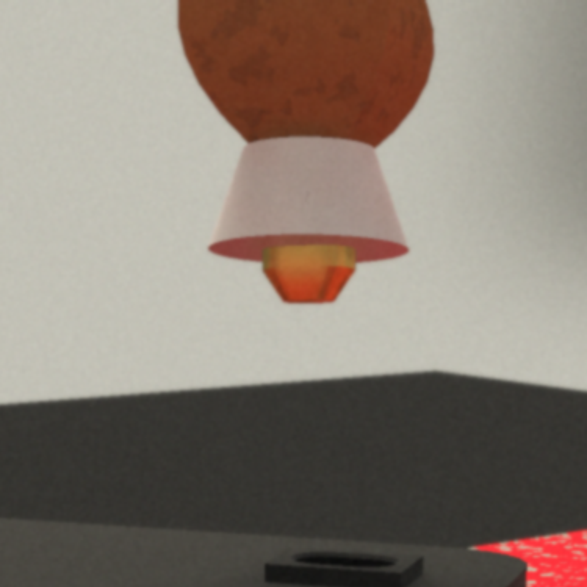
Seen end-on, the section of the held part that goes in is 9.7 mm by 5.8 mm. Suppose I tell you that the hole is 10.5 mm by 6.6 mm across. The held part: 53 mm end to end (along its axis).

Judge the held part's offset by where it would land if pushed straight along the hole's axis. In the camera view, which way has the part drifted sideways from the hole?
To the left

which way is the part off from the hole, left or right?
left

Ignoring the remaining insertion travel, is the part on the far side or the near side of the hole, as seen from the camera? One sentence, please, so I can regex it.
It is on the far side.

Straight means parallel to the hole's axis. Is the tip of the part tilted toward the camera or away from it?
toward

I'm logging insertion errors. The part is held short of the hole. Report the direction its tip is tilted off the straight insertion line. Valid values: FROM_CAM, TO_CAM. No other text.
TO_CAM
